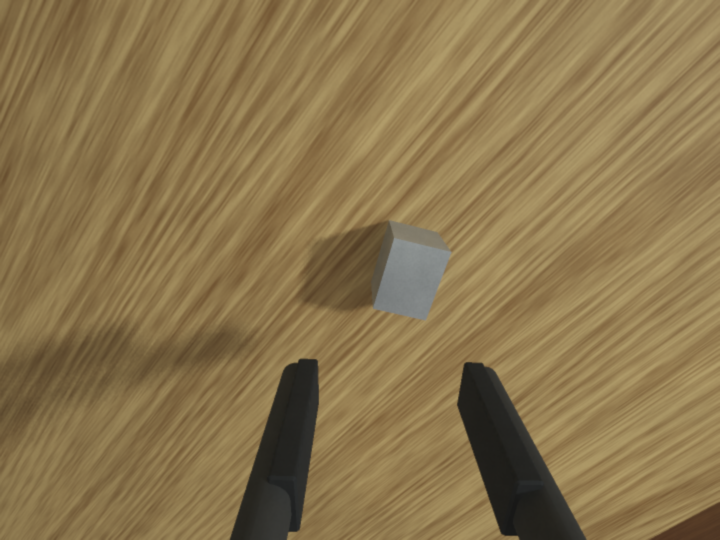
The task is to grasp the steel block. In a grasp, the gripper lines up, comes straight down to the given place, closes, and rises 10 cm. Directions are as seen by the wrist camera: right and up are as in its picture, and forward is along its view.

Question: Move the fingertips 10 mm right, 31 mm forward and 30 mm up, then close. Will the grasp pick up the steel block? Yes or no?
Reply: No

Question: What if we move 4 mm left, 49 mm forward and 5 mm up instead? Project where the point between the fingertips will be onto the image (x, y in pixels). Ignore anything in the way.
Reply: (370, 334)

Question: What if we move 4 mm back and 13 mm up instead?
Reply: (390, 341)

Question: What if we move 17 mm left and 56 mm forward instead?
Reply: (341, 342)

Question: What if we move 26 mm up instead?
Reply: (389, 293)

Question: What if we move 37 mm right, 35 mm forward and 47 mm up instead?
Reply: (476, 233)

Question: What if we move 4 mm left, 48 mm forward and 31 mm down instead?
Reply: (370, 418)
